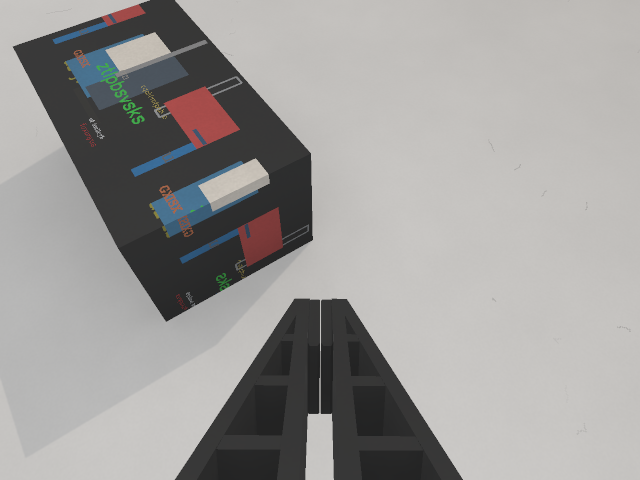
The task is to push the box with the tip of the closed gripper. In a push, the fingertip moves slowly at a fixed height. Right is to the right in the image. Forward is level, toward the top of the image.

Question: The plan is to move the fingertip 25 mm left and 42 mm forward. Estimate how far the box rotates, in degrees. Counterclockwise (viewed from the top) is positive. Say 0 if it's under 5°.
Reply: 0
